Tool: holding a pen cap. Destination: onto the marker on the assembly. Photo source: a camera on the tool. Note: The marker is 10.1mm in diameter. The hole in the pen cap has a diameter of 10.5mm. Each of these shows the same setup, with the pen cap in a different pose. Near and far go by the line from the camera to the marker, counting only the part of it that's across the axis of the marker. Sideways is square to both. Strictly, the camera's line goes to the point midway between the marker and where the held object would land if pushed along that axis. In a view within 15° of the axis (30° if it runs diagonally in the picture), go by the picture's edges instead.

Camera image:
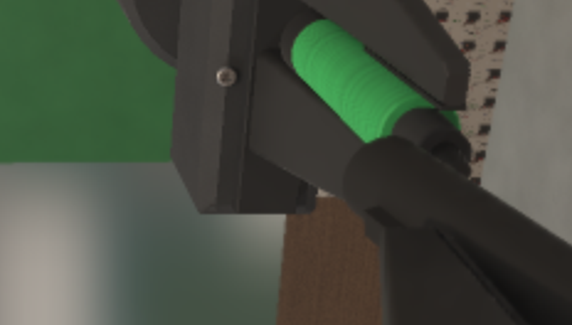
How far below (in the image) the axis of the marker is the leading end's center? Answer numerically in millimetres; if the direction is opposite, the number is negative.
8.9
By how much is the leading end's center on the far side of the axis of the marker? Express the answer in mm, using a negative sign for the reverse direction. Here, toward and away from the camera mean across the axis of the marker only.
-9.5
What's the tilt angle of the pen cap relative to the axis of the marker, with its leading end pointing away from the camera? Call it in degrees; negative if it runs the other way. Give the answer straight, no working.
-6.2
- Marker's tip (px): (462, 172)
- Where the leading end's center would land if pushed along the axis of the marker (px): (380, 175)

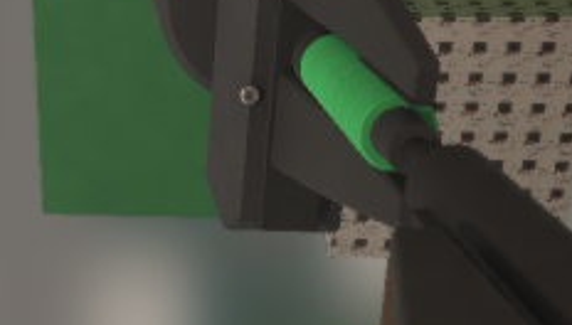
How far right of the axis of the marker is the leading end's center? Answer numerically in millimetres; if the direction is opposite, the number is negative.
0.0
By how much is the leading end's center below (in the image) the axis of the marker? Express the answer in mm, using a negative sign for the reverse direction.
0.0
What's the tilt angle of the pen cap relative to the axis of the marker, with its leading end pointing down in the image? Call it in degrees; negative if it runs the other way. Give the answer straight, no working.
0.0
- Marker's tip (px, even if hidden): (427, 163)
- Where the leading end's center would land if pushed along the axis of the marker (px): (427, 163)

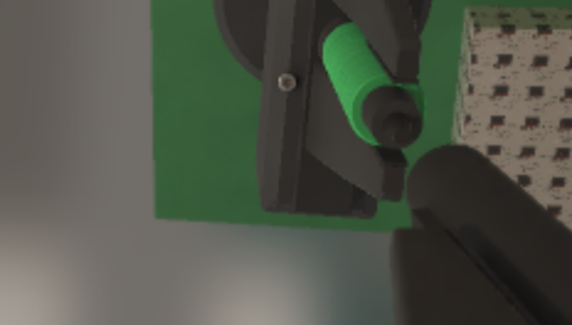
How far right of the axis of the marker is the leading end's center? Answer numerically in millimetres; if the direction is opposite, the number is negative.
2.2
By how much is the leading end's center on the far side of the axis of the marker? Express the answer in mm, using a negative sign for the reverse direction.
2.5
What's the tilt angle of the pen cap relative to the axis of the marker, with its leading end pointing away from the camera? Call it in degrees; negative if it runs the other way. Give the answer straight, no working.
-3.9
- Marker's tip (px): (403, 135)
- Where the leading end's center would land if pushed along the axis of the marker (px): (421, 141)

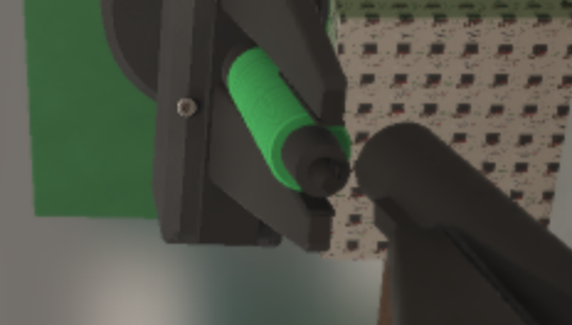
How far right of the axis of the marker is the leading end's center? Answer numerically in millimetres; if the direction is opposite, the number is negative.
8.4
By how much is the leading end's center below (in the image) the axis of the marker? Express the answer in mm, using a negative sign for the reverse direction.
-5.4
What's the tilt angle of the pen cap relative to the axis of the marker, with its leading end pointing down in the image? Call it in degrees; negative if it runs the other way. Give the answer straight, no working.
-7.5
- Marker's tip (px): (332, 185)
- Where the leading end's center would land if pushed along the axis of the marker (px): (388, 153)
